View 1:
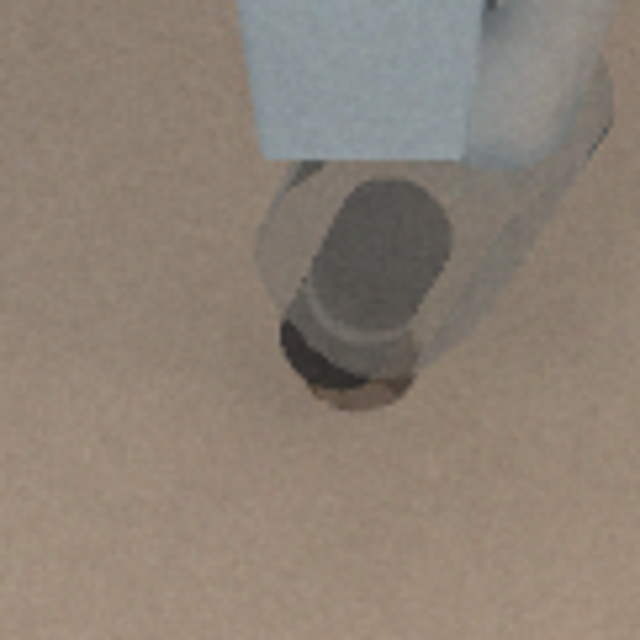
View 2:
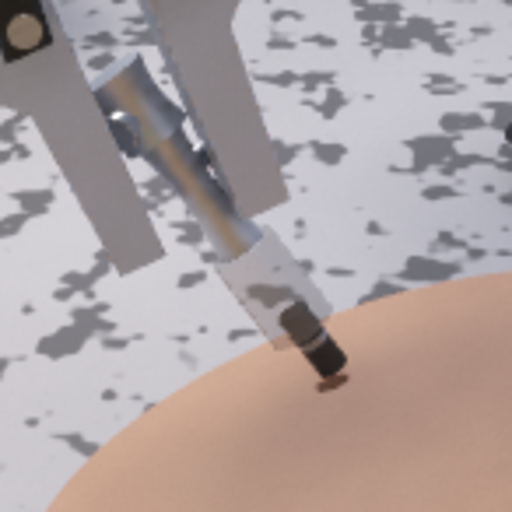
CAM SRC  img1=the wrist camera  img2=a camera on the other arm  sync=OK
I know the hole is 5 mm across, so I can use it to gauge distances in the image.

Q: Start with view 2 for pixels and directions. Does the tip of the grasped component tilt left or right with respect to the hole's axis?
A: Right

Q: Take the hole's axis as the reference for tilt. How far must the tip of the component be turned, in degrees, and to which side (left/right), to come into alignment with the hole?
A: 13 degrees, left

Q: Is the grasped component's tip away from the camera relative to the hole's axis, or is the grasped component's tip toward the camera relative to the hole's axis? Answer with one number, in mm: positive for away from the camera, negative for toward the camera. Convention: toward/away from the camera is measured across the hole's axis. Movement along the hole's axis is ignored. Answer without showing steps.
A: 0
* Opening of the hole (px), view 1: (358, 356)
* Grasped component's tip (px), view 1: (332, 342)
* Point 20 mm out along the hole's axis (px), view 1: (372, 115)
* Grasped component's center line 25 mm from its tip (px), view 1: (504, 39)
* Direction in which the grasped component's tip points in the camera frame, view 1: [-0.22, 0.41, 0.88]
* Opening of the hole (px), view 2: (331, 382)
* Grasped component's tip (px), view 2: (334, 367)
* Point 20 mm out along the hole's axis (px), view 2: (276, 257)
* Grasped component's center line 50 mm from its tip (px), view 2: (123, 91)
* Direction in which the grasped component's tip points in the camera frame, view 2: [0.61, 0.79, 0.11]
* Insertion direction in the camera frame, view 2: [0.41, 0.90, 0.13]
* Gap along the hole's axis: 2 mm
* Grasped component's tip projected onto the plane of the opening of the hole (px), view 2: (339, 378)
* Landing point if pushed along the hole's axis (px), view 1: (332, 360)
